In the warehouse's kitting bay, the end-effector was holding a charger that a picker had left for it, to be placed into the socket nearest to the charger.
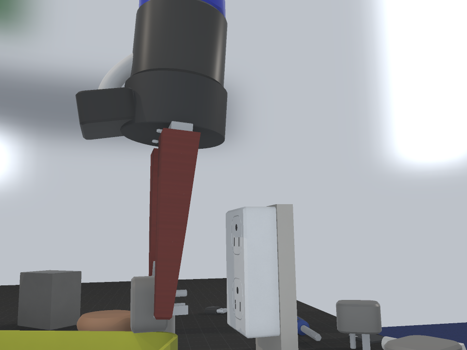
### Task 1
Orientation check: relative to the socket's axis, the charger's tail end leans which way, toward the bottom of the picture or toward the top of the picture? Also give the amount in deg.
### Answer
0°
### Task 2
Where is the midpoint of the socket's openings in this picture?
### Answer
(237, 298)
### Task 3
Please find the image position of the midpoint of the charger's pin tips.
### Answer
(186, 301)
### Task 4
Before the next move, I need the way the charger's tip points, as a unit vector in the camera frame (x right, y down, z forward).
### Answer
[0.96, 0.02, 0.27]
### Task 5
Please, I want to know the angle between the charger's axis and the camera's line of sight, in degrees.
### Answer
80°
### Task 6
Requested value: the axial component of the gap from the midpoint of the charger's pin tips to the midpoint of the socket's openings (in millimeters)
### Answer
38.7 mm
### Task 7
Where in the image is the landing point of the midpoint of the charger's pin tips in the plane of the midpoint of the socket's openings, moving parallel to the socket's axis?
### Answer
(237, 298)
